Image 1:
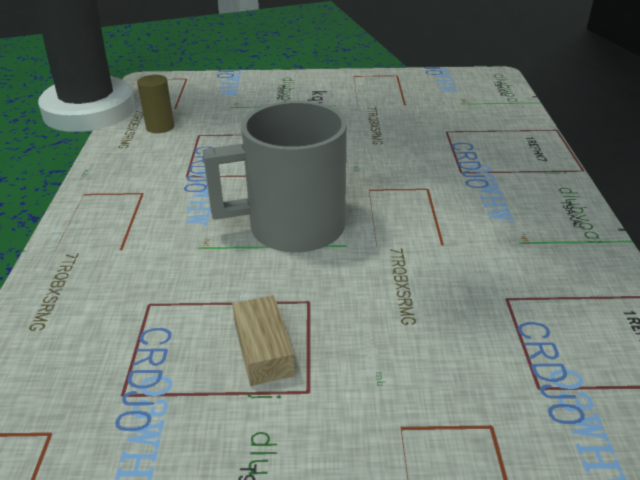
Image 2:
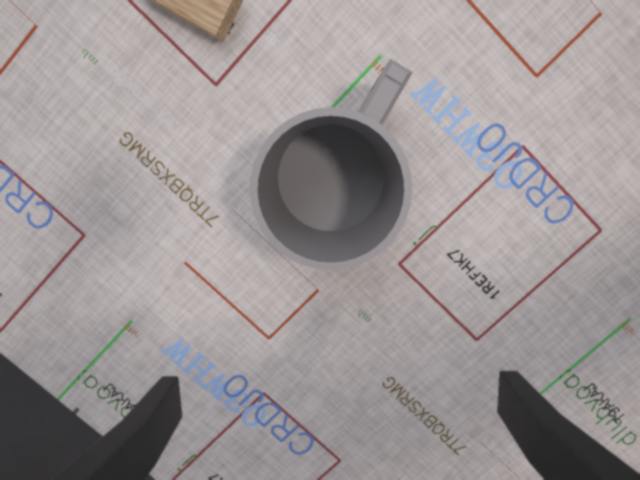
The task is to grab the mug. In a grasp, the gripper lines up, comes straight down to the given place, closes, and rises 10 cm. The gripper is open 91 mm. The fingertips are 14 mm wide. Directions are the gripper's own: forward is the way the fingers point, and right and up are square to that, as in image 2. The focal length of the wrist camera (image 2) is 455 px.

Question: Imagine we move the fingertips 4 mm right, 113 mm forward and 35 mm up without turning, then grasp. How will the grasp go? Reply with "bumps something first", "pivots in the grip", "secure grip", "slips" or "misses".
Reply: secure grip
